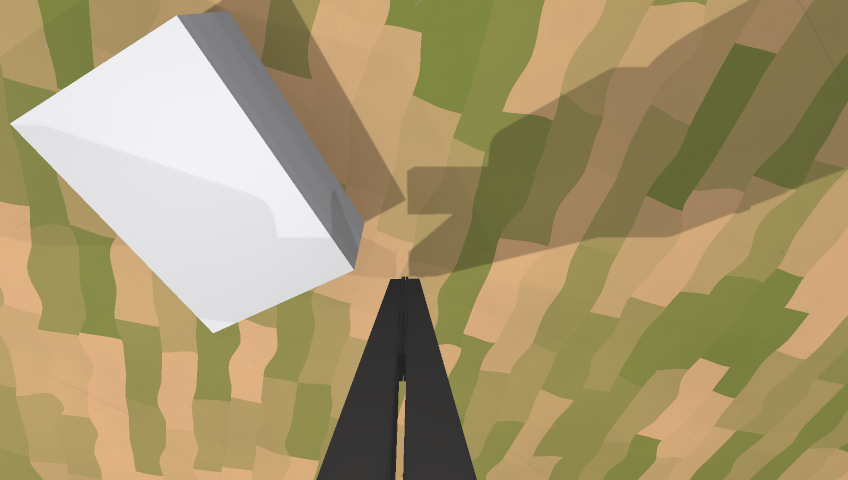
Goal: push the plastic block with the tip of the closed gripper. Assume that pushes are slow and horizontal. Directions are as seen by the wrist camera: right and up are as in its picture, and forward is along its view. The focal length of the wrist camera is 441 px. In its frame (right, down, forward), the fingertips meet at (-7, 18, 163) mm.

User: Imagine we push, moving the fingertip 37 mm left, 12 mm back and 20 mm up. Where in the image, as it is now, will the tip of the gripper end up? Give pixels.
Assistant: (296, 234)

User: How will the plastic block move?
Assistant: It slides along with almost no turn.

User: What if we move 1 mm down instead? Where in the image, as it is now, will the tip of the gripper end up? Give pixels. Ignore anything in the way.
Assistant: (406, 293)

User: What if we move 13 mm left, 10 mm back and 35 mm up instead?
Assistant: (366, 191)

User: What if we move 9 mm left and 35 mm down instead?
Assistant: (380, 384)

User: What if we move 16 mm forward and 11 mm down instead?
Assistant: (406, 311)
